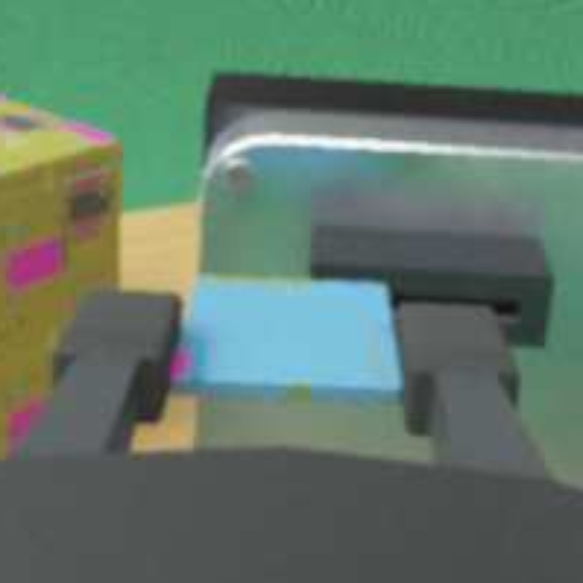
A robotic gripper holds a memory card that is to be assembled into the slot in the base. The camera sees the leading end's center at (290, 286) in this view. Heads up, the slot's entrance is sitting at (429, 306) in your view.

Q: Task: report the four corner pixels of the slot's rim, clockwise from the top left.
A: (340, 293), (520, 303), (518, 319), (339, 309)

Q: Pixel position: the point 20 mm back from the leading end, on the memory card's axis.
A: (288, 347)

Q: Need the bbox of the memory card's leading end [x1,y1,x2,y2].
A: [196, 274, 385, 298]

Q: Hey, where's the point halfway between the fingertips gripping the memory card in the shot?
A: (288, 328)

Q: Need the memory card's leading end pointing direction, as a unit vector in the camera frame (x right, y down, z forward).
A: [-0.01, -0.28, 0.96]

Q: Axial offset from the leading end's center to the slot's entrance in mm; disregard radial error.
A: 8.4 mm

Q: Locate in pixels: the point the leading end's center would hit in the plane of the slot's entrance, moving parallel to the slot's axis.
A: (292, 260)

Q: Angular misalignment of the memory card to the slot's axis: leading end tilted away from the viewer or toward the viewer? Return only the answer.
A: away

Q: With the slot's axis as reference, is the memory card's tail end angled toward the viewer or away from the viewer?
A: toward

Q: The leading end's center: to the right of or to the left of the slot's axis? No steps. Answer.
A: left

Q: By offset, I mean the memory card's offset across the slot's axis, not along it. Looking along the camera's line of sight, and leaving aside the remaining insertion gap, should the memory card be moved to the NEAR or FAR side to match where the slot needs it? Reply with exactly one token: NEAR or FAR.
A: FAR

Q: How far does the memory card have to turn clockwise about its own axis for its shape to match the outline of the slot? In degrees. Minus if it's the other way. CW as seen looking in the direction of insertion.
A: 1
